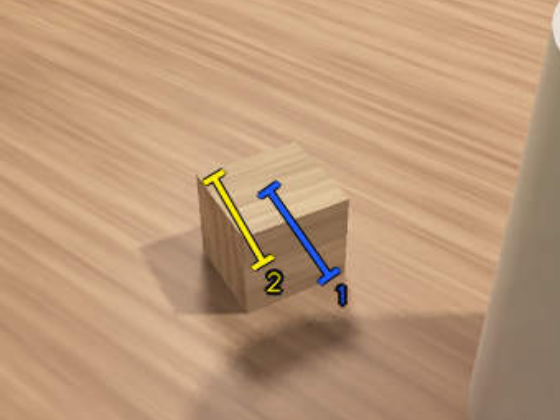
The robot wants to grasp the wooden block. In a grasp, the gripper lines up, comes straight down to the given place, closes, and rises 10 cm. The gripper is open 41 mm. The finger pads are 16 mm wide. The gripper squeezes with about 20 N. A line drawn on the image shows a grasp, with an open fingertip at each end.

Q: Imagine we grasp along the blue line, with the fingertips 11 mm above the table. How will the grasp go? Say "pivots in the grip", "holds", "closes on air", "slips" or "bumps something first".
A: holds
